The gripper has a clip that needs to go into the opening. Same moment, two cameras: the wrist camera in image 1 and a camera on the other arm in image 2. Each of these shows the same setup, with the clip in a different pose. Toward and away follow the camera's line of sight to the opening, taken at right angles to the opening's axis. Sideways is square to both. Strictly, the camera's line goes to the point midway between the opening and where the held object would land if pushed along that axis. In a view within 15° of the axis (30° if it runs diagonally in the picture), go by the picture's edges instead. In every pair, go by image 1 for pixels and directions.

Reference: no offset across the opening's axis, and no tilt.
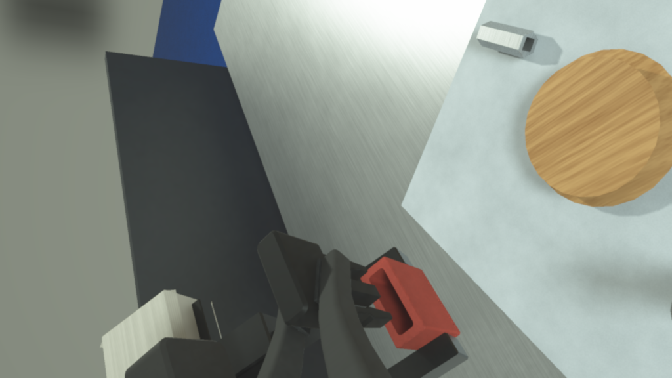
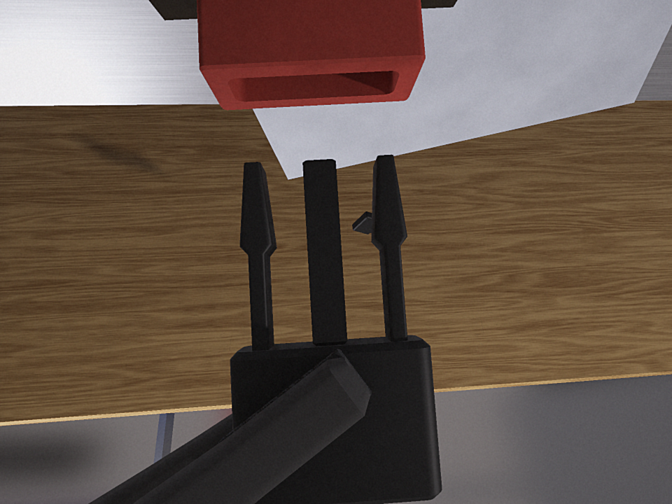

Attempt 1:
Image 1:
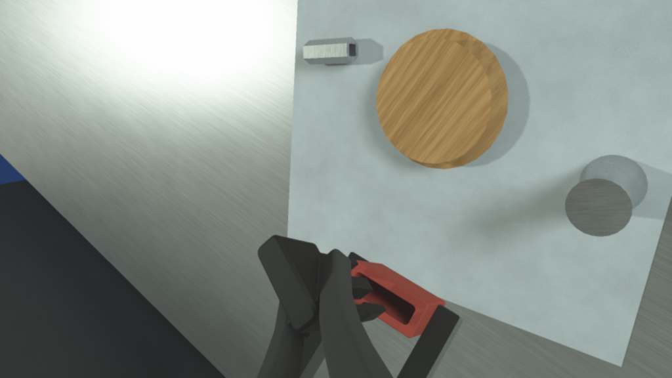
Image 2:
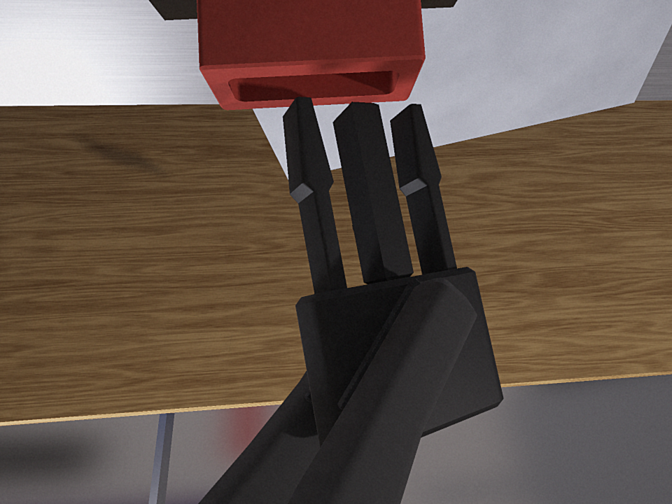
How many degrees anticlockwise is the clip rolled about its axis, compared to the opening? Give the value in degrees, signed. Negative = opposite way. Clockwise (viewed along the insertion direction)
-25
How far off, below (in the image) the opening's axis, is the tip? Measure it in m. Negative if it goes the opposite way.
-0.0033
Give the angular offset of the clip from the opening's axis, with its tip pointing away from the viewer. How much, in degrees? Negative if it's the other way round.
-7
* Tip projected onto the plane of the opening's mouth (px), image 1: x=367, y=288

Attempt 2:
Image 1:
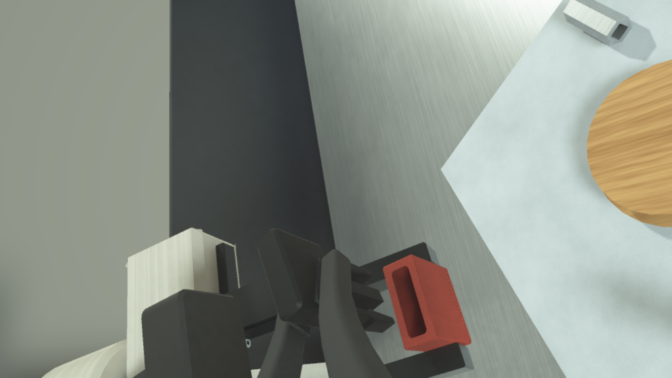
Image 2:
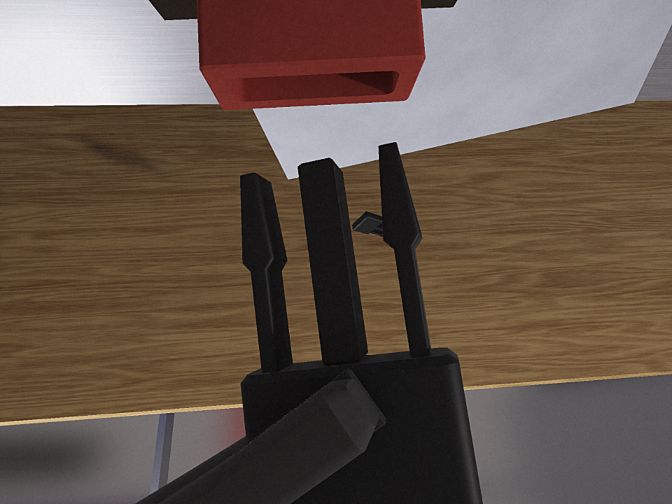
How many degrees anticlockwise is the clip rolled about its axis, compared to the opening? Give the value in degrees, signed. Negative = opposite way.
15
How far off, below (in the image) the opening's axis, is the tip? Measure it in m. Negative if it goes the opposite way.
0.0026
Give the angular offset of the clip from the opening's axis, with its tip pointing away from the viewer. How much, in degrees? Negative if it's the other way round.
-4
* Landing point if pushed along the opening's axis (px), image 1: x=396, y=305

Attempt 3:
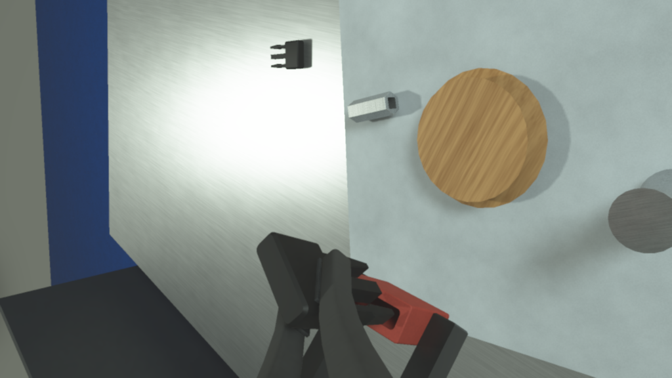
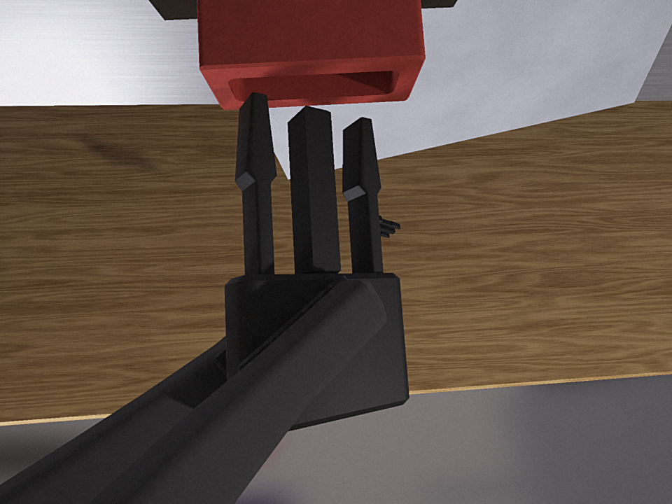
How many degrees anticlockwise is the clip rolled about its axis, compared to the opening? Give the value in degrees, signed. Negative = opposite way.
-31
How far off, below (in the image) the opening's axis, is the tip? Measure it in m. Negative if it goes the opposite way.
-0.0044
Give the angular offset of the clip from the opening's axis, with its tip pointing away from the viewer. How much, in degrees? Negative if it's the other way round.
0
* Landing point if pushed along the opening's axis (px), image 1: x=377, y=293

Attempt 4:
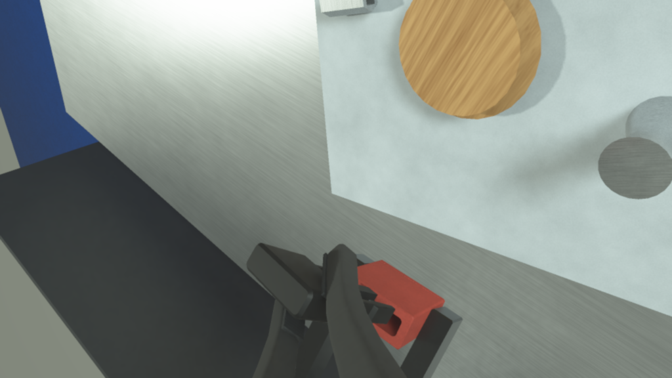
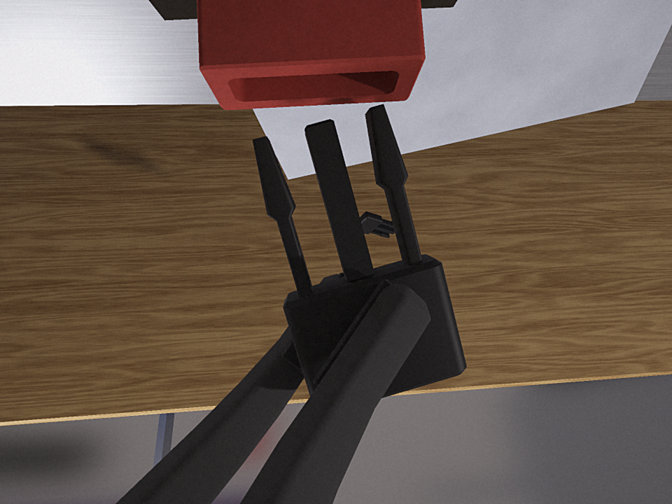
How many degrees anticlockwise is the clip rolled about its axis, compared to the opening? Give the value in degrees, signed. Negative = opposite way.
-1
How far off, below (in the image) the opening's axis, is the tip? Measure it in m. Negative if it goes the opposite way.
-0.0034
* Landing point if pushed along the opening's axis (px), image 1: x=374, y=296
